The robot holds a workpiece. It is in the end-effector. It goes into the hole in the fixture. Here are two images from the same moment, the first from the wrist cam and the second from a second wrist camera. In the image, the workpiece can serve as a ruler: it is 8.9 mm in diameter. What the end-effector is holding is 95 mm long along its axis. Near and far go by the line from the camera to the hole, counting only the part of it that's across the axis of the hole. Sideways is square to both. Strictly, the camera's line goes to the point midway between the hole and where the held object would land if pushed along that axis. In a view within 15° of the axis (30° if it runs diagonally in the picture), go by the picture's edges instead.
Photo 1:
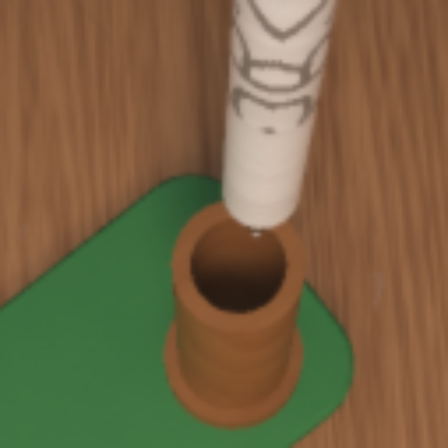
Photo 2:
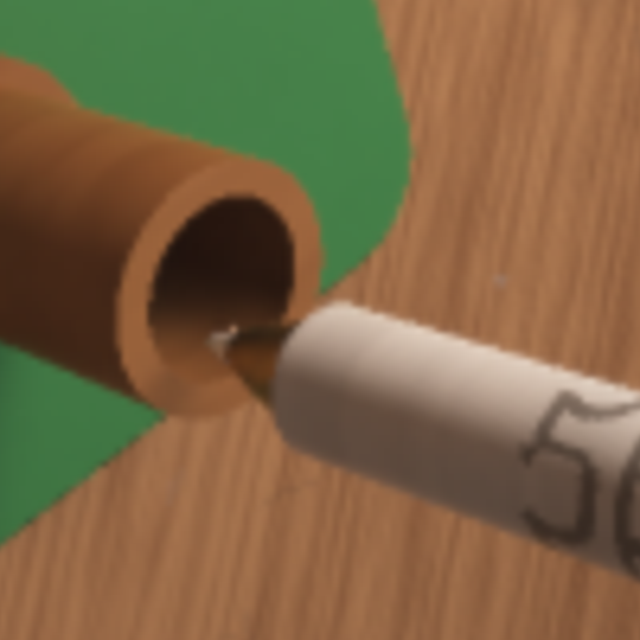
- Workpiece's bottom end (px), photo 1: [255, 232]
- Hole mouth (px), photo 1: [238, 265]
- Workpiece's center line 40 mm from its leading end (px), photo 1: [280, 37]
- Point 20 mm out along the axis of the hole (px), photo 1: [243, 184]
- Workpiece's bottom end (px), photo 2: [214, 340]
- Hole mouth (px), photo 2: [224, 288]
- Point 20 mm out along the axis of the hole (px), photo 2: [432, 363]
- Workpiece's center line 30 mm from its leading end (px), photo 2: [549, 454]
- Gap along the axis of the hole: 3 mm
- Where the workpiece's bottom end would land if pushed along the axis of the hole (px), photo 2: [188, 331]
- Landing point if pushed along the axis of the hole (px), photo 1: [254, 242]

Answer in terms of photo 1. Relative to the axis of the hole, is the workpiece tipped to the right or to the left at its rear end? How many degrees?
Right, 1 degree

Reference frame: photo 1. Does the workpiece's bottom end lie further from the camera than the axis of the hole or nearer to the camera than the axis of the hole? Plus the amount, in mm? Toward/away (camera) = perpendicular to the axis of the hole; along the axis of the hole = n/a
Further, 3 mm
